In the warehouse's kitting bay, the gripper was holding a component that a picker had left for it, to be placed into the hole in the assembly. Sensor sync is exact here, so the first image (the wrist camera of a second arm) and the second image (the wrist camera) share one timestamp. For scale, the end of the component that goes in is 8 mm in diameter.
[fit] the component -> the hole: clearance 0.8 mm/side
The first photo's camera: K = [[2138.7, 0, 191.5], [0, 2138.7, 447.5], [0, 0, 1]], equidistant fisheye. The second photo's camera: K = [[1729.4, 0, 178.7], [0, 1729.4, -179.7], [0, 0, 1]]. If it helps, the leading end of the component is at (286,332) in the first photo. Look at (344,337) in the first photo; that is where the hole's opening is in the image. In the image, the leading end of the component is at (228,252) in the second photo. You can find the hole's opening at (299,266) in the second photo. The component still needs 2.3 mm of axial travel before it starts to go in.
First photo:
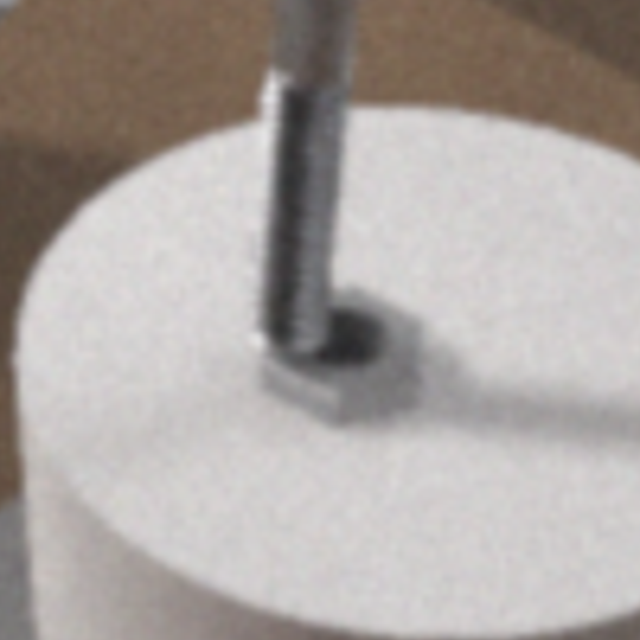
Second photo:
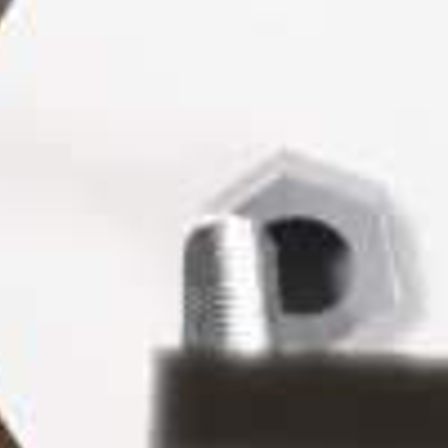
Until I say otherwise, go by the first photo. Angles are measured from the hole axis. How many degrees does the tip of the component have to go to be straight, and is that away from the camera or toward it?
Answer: 6°, away from the camera
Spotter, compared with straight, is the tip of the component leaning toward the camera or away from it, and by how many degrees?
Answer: Toward the camera, 6°
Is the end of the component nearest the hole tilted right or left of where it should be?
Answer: left
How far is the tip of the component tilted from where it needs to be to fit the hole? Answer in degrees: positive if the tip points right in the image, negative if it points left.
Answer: -2°
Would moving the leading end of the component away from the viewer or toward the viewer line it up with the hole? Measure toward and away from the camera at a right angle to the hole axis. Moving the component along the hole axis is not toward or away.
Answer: Away
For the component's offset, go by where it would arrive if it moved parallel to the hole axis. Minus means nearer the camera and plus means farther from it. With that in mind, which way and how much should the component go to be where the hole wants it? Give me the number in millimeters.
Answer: +2.4 mm
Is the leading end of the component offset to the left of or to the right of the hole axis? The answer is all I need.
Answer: Left
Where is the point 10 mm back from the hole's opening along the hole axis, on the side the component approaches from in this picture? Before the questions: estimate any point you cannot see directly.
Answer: (349,258)
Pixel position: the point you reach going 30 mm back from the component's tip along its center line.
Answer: (311,59)
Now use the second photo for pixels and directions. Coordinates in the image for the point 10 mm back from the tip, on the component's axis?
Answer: (230,313)
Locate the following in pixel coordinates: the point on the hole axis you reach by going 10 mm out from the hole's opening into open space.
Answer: (292,332)
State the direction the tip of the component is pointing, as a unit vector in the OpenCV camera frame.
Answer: [0.01, -0.23, 0.97]
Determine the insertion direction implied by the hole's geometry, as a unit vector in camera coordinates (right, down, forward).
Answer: [0.12, -0.28, 0.95]
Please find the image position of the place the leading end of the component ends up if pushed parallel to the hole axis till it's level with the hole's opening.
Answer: (231,238)
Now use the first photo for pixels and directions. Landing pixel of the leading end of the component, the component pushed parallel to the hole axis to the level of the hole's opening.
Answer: (286,350)
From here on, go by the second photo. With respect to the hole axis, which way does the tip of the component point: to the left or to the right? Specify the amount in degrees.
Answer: Left, 6 deg
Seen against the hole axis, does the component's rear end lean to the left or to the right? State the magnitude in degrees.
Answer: Right, 6 deg
